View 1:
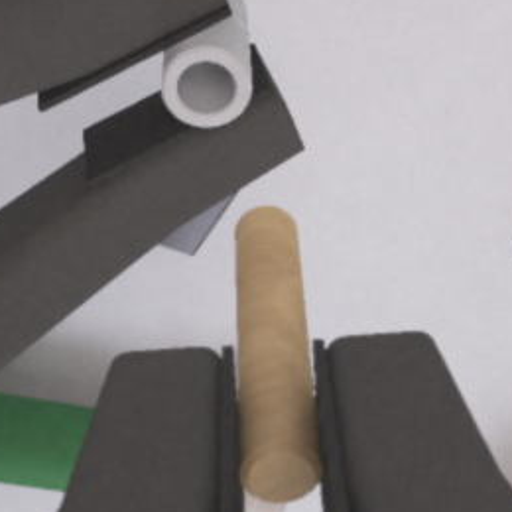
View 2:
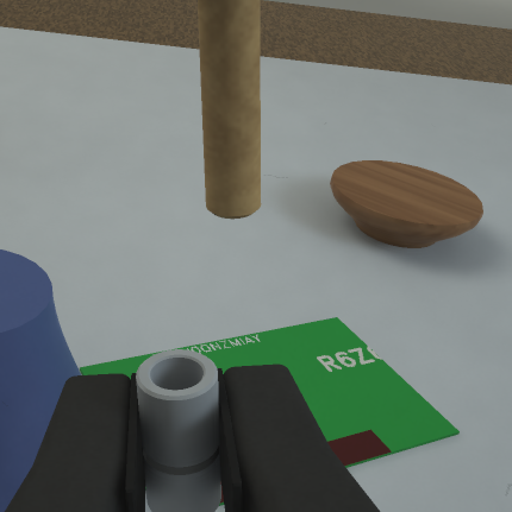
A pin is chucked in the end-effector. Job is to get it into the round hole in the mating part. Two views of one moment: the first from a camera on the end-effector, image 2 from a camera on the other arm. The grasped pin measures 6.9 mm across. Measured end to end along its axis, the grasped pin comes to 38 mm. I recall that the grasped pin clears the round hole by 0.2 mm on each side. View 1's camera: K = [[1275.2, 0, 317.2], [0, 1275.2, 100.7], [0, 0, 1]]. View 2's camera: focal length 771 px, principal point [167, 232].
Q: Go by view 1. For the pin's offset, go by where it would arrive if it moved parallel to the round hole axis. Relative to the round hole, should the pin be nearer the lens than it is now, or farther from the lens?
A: Nearer
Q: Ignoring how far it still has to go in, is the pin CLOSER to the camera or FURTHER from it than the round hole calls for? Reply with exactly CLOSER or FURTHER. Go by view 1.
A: FURTHER
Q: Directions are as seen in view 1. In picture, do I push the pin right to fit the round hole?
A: No
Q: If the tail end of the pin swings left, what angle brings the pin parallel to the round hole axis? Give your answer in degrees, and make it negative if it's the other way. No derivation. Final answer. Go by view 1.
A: -0.1
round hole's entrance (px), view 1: [206, 88]
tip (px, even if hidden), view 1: [265, 229]
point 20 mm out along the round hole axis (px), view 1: [205, 172]
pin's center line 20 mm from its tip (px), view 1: [273, 342]
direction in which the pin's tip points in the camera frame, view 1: [-0.07, -0.46, 0.89]
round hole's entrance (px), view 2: [176, 371]
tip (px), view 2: [233, 209]
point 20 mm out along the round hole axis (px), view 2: [169, 240]
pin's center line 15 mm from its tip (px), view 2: [230, 93]
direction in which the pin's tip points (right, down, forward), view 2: [0.06, 0.89, 0.45]
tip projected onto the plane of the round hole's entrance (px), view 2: [235, 354]
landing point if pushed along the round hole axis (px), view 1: [259, 131]
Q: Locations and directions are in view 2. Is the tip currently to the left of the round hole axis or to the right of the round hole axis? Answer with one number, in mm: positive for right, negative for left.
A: 8.2
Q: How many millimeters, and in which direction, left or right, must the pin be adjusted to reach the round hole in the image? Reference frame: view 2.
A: 8.2 mm, left
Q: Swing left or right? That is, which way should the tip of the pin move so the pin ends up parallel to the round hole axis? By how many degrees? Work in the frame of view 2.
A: 0.4° left
